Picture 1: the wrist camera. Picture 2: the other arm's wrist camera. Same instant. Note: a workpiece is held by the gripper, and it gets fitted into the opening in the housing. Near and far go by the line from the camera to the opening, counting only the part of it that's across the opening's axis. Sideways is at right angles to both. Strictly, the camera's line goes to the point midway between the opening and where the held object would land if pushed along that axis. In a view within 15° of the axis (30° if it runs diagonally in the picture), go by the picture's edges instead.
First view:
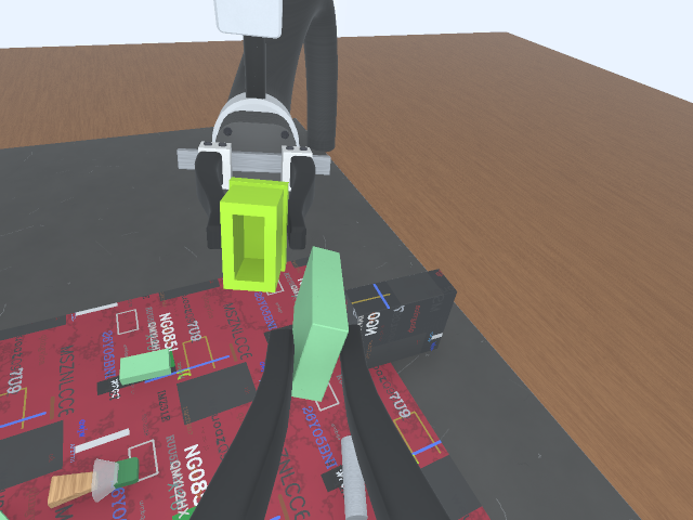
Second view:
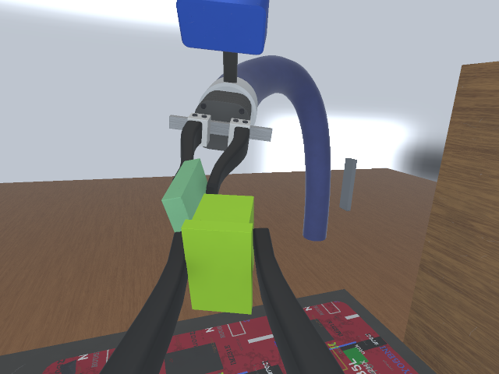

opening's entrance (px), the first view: (248, 249)
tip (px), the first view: (316, 279)
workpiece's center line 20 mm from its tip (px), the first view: (316, 311)
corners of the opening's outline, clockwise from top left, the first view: (232, 214), (264, 217), (264, 282), (234, 280)
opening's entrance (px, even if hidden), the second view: (230, 231)
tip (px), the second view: (179, 221)
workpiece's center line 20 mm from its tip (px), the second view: (189, 199)
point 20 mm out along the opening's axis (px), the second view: (236, 206)
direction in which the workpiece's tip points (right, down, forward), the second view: [-0.05, 0.48, -0.88]
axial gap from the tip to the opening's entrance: 11.0 mm
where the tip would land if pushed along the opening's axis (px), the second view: (172, 235)
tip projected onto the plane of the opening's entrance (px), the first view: (317, 265)

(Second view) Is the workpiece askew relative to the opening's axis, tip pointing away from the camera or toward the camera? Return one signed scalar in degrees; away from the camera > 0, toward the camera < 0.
-1.4

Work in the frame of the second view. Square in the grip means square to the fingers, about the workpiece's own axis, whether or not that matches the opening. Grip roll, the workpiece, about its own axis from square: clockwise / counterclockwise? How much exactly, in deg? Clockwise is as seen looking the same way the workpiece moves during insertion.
clockwise, 19.3°

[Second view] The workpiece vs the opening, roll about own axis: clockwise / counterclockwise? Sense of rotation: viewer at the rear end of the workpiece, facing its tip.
clockwise

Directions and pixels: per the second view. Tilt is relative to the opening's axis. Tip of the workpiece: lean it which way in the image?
Left

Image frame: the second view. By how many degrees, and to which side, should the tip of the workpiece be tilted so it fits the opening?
2.9° to the left

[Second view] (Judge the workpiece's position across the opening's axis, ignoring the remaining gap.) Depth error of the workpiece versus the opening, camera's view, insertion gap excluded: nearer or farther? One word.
farther
